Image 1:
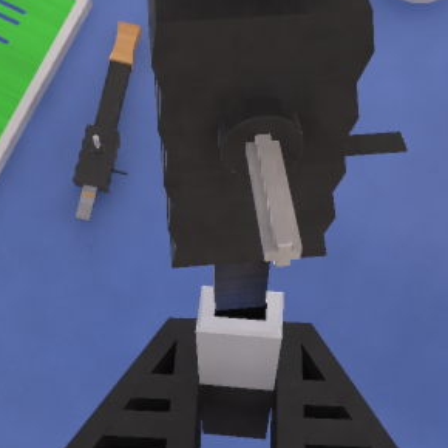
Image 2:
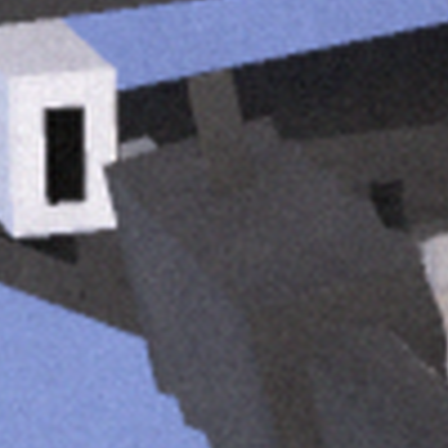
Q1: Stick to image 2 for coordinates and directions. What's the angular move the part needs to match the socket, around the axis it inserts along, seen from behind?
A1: 11 degrees clockwise

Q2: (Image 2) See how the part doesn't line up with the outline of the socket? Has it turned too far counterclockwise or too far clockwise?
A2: counterclockwise

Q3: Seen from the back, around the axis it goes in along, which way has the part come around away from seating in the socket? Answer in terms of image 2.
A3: Counterclockwise

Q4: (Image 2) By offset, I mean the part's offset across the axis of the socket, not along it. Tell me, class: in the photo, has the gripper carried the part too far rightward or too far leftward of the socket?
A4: It has carried it too far rightward.

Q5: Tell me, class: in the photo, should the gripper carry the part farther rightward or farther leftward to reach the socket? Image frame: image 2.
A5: It should carry it farther leftward.
